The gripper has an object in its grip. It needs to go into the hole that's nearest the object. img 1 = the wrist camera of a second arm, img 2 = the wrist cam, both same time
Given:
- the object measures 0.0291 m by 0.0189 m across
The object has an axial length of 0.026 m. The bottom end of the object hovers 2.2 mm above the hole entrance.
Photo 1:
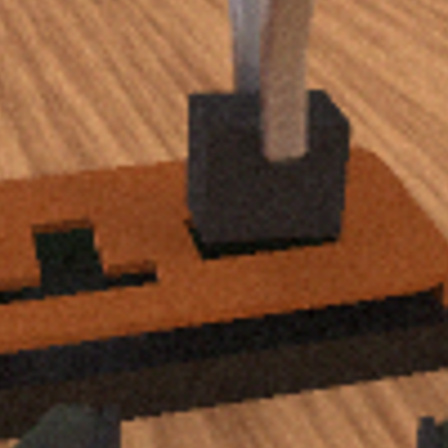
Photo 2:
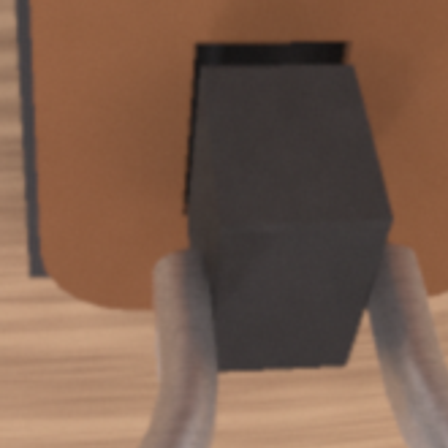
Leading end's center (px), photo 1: [262, 221]
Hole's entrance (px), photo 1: [262, 230]
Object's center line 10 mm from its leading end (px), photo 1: [265, 177]
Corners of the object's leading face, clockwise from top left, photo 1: [189, 206], [314, 200], [337, 235], [205, 243]
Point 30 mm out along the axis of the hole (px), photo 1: [258, 96]
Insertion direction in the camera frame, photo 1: [0.00, 0.88, 0.48]
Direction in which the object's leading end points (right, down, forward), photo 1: [-0.07, 0.88, 0.46]
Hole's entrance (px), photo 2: [263, 133]
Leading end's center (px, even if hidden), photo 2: [265, 145]
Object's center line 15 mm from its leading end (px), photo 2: [279, 234]
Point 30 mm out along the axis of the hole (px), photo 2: [295, 310]
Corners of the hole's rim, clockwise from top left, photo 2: [194, 42], [352, 40], [321, 211], [181, 215]
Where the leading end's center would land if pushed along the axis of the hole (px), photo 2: [263, 133]
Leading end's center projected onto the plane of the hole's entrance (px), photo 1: [262, 230]
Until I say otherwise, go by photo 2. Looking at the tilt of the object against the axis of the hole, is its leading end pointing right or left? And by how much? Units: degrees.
1.0 degrees right
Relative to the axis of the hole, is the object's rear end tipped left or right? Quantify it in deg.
1.0 degrees left
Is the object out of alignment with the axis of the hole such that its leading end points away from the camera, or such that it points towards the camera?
Towards
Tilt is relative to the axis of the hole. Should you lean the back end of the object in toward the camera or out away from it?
toward
